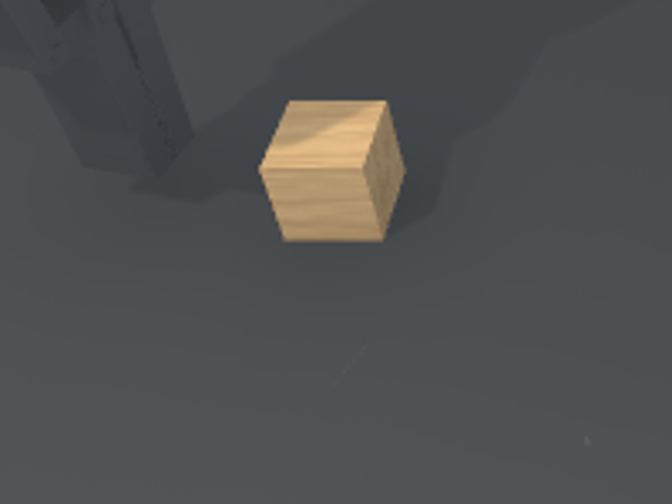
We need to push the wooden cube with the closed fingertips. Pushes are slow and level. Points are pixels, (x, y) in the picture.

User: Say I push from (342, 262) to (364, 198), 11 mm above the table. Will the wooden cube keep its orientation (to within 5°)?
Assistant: No
